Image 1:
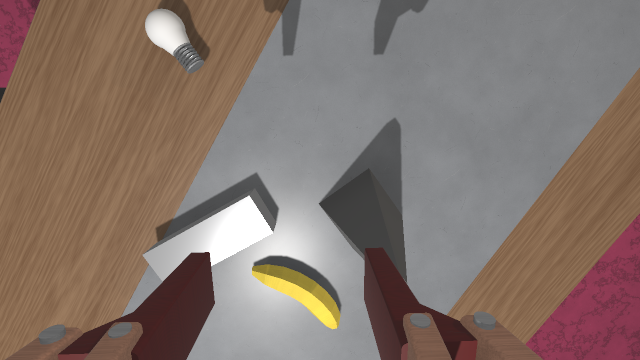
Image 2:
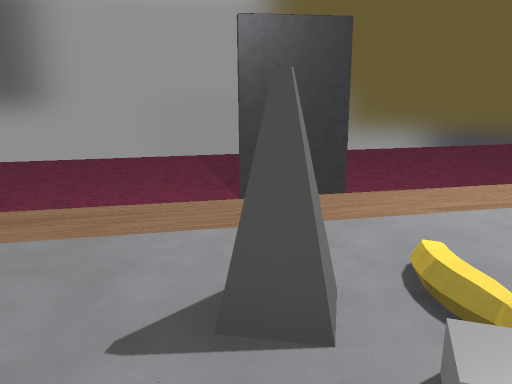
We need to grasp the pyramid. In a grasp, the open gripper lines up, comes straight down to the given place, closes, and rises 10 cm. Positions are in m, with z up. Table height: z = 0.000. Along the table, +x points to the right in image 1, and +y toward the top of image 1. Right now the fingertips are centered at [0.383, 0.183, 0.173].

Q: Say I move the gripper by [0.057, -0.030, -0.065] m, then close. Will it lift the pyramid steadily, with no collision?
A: Yes
